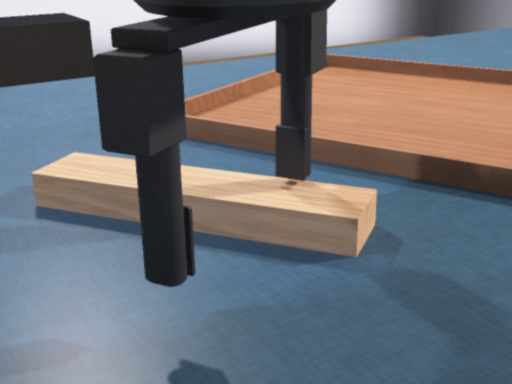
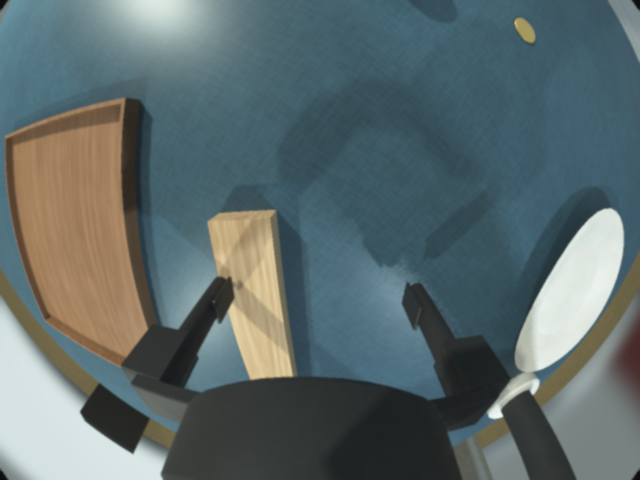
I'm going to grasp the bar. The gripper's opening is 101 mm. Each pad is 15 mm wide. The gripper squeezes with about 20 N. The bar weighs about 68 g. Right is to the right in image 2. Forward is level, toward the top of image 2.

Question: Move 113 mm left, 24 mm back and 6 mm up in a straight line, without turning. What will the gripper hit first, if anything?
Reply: Nothing
